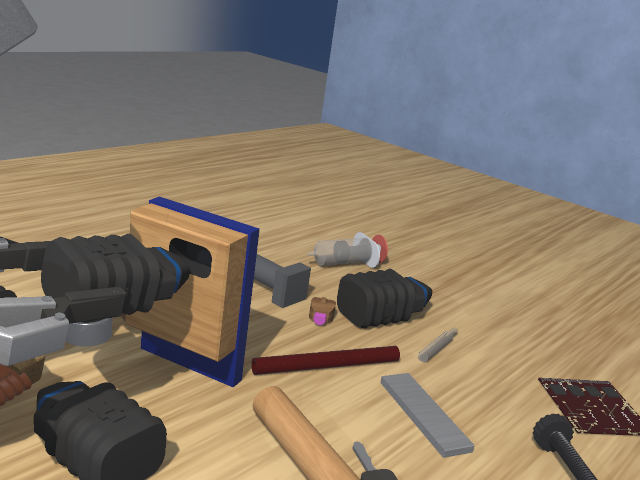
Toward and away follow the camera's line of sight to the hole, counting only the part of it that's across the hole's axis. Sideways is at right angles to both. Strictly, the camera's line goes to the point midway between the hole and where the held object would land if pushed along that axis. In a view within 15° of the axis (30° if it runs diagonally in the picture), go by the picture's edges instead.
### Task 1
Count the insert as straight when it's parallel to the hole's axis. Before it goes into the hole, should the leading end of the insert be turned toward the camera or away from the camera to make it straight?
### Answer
away
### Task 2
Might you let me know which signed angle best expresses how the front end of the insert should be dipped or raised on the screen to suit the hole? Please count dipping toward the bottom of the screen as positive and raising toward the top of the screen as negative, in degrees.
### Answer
-18°
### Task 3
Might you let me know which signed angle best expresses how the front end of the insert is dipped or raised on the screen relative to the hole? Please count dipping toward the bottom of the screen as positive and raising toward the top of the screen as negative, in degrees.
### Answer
+18°
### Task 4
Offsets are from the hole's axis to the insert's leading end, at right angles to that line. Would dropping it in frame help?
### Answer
No
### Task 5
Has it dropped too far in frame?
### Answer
Yes
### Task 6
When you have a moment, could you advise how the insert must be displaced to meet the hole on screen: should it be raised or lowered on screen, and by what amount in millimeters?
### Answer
Raised, 3.5 mm
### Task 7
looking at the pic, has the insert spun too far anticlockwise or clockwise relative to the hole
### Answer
clockwise
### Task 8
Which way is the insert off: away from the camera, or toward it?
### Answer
away
